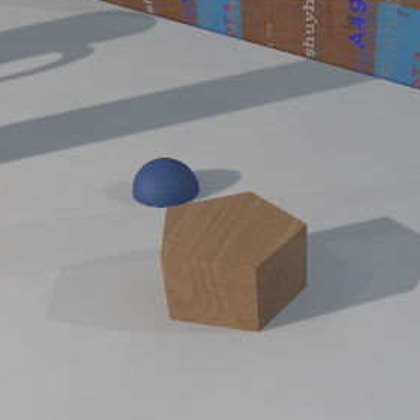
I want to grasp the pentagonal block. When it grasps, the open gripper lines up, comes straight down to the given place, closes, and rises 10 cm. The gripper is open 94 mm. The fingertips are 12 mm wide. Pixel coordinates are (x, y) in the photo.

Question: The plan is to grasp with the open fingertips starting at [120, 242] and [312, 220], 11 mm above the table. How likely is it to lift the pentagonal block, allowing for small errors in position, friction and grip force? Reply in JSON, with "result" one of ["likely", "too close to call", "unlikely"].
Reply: {"result": "unlikely"}
